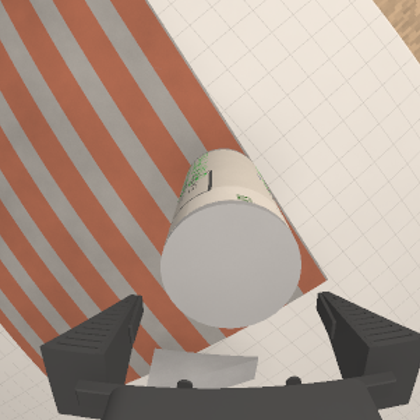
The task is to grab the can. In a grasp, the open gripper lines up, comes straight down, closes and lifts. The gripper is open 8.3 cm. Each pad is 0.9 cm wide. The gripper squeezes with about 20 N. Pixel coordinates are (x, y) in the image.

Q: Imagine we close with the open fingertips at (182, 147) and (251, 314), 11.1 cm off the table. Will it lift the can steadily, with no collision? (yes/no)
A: yes
